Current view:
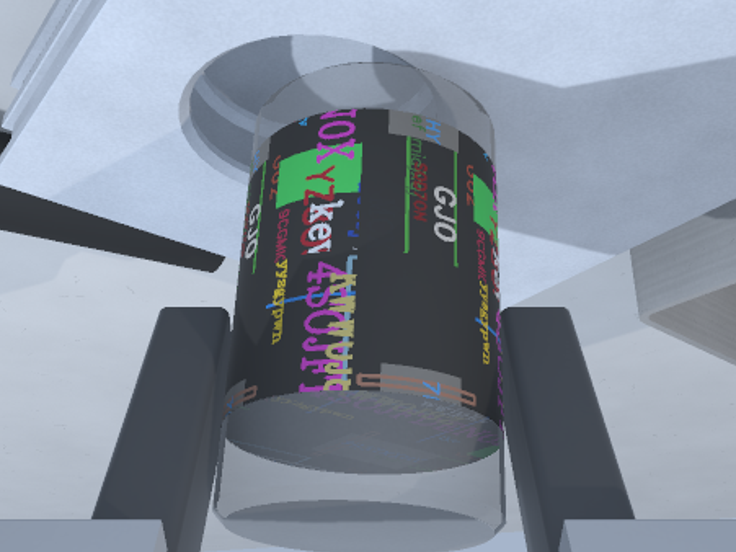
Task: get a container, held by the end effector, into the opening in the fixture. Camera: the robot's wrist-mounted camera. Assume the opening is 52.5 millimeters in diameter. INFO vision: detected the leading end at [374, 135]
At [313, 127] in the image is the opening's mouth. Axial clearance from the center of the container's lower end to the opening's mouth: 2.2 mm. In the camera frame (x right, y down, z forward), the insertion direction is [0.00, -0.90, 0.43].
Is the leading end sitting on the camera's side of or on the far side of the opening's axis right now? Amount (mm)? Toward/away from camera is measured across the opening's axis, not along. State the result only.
0.6 mm to the camera's side
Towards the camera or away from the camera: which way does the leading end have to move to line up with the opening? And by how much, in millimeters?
0.6 mm away
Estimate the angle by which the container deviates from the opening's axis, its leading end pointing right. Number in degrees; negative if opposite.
2
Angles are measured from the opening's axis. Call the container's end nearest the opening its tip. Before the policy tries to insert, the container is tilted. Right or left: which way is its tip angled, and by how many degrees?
Right, 2 degrees
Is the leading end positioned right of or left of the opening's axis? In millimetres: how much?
13.0 mm right
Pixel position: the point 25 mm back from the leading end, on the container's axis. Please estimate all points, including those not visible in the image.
[370, 239]
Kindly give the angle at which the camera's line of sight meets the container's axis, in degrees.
54
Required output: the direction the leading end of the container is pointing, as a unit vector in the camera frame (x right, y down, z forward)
[0.04, -0.90, 0.43]
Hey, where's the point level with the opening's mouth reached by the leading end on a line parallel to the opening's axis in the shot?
[374, 127]
